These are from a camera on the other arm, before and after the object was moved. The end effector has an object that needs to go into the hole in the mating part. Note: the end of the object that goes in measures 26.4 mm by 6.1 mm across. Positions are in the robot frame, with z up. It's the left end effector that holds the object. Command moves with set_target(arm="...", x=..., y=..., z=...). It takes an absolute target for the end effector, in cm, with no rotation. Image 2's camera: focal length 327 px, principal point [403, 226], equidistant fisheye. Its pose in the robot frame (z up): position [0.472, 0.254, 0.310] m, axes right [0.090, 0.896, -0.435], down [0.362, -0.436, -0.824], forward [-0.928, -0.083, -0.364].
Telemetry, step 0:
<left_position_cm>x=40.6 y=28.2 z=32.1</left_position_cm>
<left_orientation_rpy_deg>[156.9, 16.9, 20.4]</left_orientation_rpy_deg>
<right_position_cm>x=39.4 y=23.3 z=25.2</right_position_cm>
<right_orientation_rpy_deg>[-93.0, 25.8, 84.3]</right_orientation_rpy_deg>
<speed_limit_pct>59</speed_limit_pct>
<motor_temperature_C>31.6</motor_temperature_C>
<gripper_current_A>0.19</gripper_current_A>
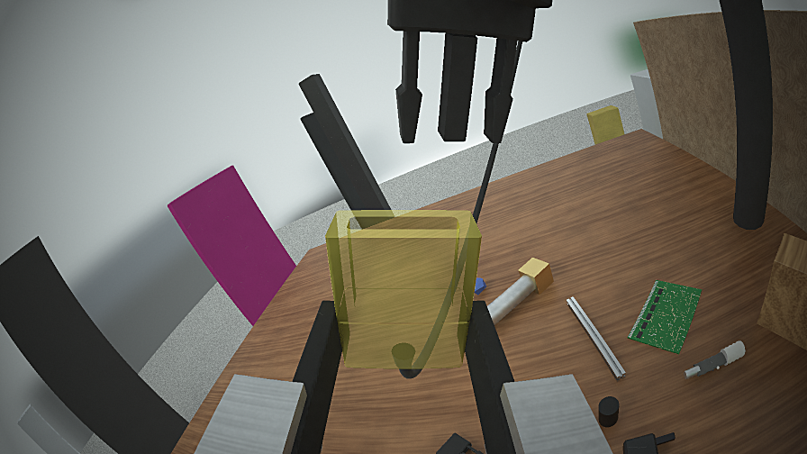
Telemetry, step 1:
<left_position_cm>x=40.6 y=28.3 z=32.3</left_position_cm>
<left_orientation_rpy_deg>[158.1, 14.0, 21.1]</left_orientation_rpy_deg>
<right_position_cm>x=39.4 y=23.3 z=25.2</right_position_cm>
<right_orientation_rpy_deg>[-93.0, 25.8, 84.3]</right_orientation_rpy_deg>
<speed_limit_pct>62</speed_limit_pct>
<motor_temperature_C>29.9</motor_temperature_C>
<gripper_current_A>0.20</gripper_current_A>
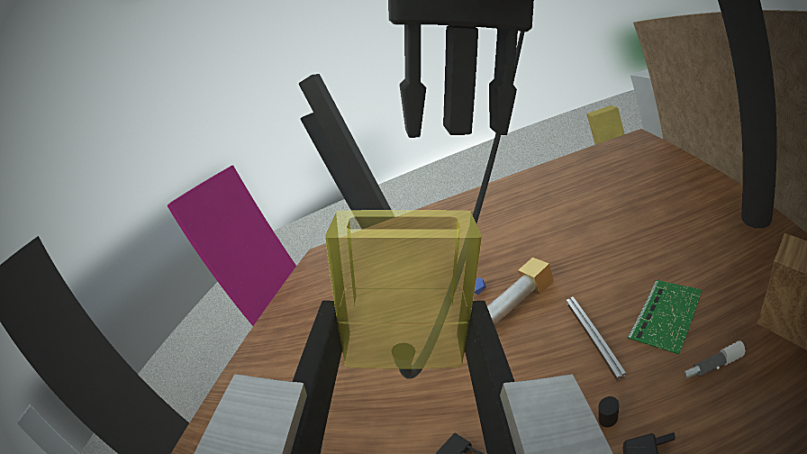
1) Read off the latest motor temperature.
29.9 C

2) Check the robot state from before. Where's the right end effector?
x=39.4 y=23.3 z=25.2

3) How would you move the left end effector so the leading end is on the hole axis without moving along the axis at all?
set_target(arm="left", x=40.7, y=27.2, z=32.8)

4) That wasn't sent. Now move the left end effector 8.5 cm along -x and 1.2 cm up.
set_target(arm="left", x=32.1, y=28.3, z=33.5)
